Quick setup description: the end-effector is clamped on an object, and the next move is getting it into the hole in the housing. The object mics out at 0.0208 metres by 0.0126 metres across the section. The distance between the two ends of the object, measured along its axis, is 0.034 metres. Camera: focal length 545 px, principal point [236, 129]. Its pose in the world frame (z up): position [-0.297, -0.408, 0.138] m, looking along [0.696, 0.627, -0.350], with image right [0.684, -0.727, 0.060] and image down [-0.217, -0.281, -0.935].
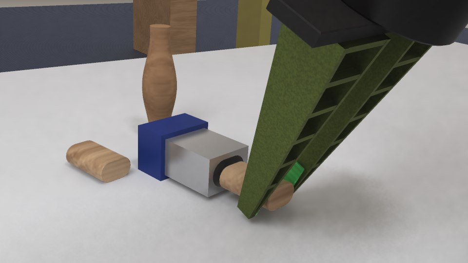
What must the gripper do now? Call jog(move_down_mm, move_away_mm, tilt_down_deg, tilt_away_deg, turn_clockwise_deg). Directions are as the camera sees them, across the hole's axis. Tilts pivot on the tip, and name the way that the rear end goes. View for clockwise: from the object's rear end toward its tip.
jog(-0.7, -0.5, 0, 0, 0)
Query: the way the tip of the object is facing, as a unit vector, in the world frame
[0.00, 1.00, 0.00]
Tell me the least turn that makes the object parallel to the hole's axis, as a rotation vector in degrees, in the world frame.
[0, 0, 0]
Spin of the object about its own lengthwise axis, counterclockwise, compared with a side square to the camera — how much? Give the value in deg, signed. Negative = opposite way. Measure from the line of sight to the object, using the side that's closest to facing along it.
32
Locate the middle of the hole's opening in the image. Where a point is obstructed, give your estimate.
[228, 170]
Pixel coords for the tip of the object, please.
[232, 174]
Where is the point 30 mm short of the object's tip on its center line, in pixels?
[275, 194]
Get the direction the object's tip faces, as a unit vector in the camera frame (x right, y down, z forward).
[-0.73, -0.28, 0.63]
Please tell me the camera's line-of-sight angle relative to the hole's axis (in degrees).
52°
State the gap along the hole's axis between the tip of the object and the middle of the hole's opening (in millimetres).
3 mm
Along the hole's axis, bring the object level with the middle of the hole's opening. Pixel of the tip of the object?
[228, 172]
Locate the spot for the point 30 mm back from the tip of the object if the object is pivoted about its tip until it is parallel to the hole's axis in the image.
[275, 194]
